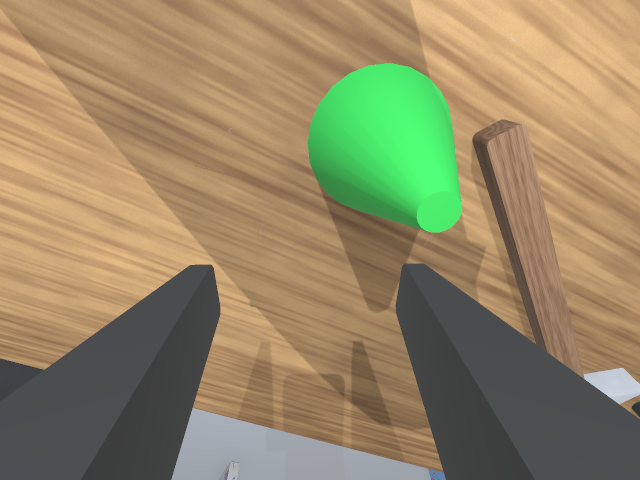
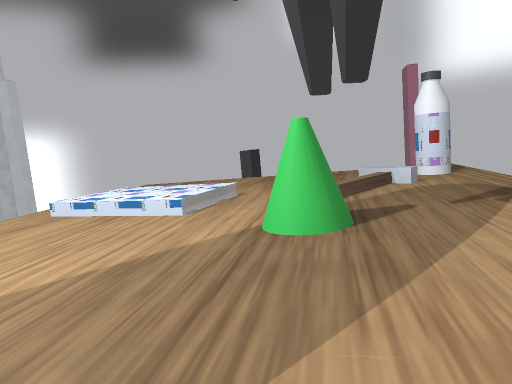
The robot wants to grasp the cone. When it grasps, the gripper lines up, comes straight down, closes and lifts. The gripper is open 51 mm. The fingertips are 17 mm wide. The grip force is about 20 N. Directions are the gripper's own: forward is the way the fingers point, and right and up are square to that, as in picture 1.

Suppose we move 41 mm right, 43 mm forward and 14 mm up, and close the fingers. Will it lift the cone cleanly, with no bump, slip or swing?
Yes

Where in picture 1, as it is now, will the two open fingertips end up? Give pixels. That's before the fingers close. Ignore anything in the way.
[348, 187] and [479, 187]

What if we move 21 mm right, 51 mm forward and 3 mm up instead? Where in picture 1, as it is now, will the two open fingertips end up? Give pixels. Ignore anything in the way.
[297, 205] and [418, 205]
